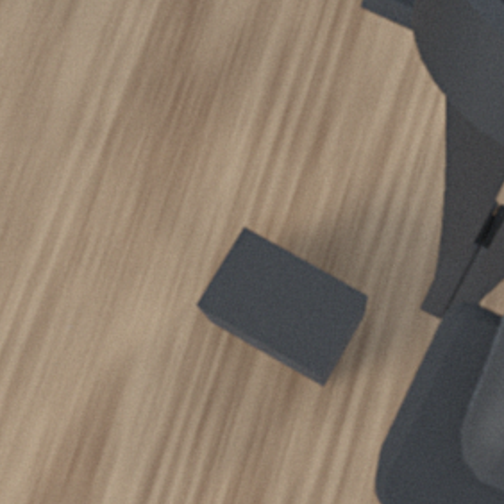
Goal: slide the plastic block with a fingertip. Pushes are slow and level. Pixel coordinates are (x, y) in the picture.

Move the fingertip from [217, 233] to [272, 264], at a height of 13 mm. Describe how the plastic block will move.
It slides, and turns clockwise by about 20° (seen from above).
